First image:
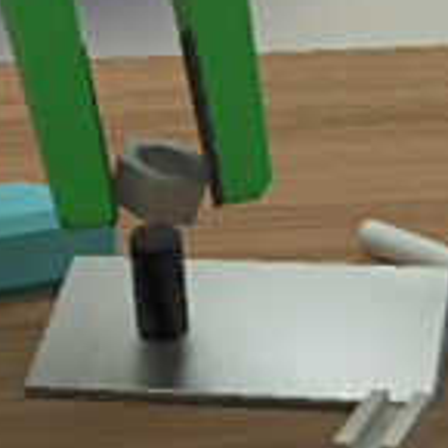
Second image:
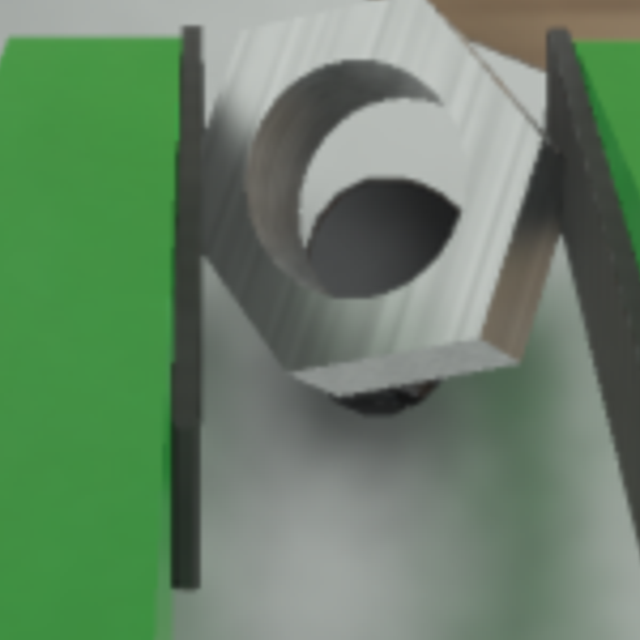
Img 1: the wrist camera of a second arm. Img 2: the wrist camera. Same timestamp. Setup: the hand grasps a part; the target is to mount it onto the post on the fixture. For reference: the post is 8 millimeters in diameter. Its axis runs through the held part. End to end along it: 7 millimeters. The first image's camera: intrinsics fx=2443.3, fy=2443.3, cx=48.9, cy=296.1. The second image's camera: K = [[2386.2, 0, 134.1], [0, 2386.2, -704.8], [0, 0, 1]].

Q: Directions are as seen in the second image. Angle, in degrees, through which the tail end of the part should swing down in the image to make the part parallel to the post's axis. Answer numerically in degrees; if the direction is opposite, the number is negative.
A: 1

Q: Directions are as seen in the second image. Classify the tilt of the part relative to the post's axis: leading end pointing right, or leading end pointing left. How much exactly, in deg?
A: Right, 19 degrees

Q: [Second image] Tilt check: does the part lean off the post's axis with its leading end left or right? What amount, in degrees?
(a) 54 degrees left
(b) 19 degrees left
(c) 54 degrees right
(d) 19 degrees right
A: d

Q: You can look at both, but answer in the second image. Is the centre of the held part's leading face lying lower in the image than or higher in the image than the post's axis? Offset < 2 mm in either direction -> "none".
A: none

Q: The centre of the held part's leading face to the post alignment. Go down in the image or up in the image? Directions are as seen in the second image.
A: Down
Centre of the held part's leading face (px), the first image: (153, 201)
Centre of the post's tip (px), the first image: (154, 235)
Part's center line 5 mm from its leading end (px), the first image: (162, 171)
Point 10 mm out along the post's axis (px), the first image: (149, 175)
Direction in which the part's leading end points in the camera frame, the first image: [-0.23, 0.84, 0.48]
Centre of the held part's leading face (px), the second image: (403, 210)
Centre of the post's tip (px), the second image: (396, 269)
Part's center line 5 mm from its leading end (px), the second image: (367, 185)
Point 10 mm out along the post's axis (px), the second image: (412, 225)
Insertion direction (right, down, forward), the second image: [0.03, 0.52, 0.85]
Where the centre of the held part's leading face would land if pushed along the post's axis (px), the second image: (393, 239)
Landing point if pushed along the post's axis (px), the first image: (157, 239)

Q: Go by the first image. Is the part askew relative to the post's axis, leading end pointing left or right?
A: Left

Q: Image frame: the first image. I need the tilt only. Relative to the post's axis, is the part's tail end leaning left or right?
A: Right
